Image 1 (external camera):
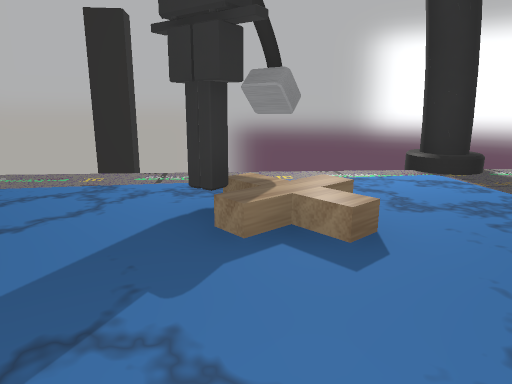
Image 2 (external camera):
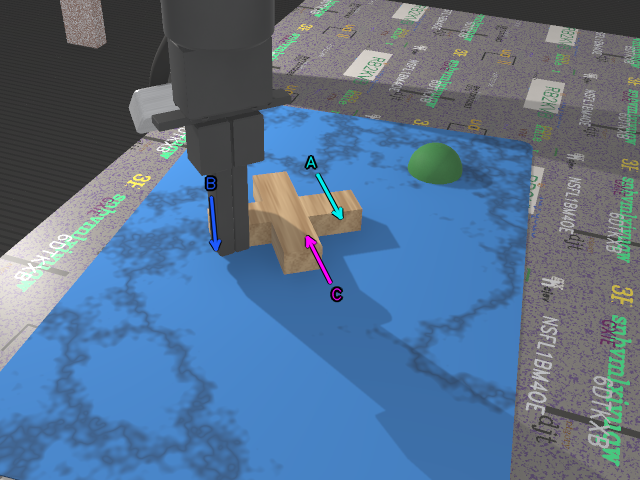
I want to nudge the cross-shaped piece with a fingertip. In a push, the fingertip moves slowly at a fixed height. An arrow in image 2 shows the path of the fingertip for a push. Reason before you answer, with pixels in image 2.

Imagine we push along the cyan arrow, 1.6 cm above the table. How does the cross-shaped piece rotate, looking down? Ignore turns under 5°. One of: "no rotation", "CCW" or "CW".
Center of mass: [285, 219]
Path: [317, 174] to [340, 217]
Looking along the push, its line passes 4.1 cm left of the center of mass.
Pushing on the left turns it clockwise.
Answer: CW
